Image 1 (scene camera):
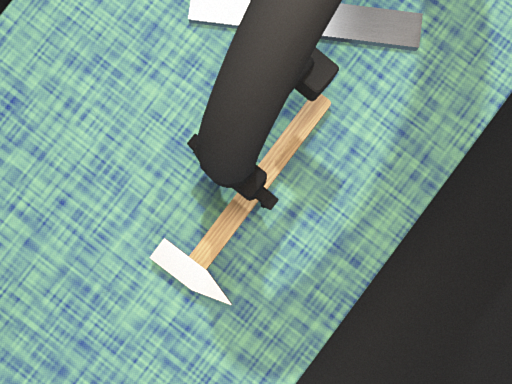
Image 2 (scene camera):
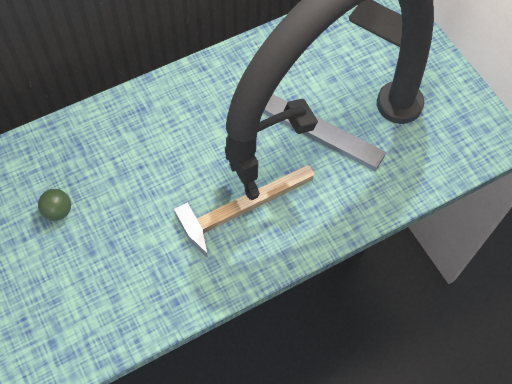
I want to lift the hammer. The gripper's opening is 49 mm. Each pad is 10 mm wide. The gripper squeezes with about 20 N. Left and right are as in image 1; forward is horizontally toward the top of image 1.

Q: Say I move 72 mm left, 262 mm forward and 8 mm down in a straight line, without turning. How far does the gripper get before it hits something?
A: All the way
